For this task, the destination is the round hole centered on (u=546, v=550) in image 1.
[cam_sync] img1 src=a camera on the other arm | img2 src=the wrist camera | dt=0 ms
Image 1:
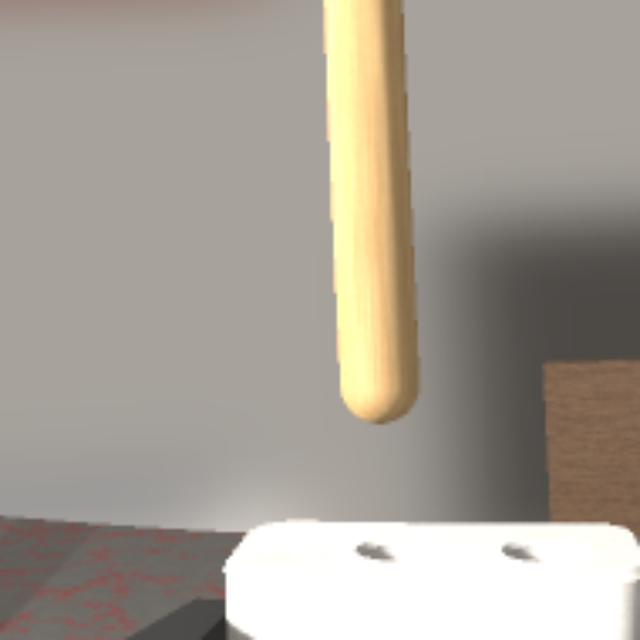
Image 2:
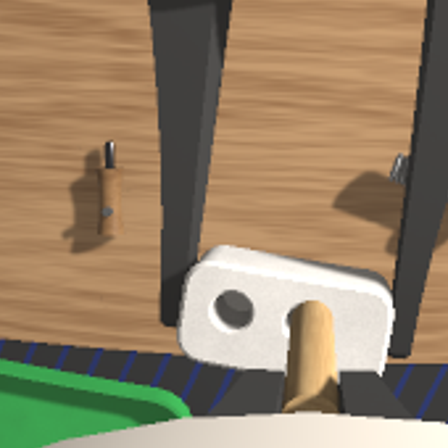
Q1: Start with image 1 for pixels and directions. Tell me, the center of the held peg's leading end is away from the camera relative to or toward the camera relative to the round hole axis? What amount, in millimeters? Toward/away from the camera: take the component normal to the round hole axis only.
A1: toward, 7 mm
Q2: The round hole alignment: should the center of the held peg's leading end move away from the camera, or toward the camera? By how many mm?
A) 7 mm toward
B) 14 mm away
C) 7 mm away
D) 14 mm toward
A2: C
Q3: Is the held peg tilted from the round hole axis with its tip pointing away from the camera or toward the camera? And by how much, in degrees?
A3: 0 degrees
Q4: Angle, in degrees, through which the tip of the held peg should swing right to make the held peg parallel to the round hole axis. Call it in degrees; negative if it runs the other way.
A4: -2
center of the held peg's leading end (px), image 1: (382, 422)
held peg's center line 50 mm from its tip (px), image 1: (364, 16)
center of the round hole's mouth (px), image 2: (231, 311)
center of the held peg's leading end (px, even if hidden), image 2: (312, 315)
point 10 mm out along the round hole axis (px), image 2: (226, 321)
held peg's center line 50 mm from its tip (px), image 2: (311, 379)
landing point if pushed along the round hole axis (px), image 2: (315, 298)
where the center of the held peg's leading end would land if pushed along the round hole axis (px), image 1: (383, 564)
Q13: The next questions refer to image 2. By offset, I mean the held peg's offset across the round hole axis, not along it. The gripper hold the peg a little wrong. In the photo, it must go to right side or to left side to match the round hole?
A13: Left side
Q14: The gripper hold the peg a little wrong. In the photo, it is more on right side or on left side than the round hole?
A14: Right side
